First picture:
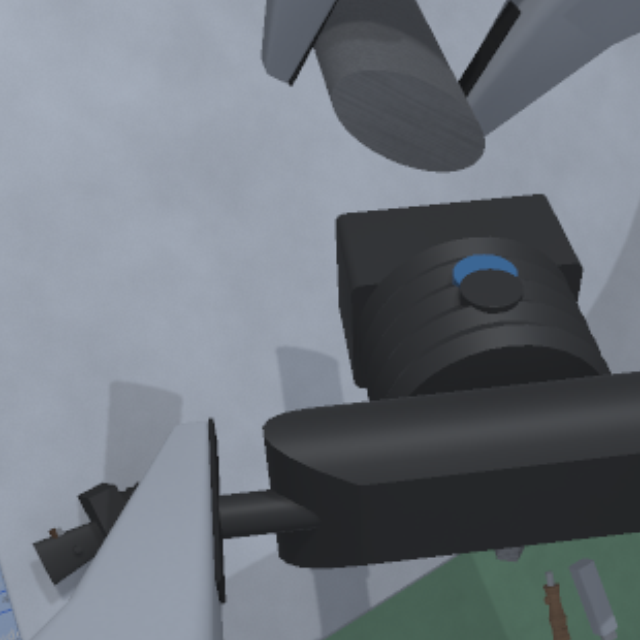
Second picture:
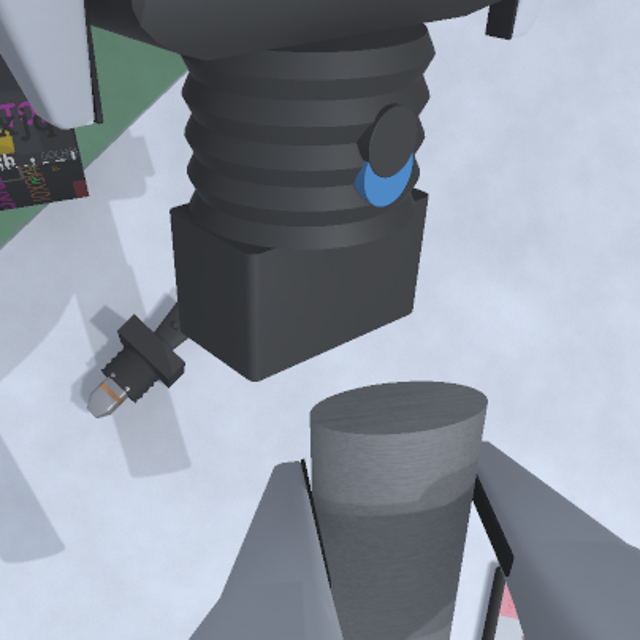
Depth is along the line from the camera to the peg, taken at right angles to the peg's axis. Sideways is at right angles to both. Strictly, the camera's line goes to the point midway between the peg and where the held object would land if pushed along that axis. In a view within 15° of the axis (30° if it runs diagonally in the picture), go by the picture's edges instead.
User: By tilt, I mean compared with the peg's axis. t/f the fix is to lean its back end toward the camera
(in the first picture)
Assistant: false
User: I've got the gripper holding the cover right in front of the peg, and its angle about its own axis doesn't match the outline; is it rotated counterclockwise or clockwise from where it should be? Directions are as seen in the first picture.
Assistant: It's rotated 33° counterclockwise from where it should be.
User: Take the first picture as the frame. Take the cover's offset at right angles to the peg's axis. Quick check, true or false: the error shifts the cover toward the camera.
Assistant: False
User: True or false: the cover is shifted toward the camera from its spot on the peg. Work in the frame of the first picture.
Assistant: False
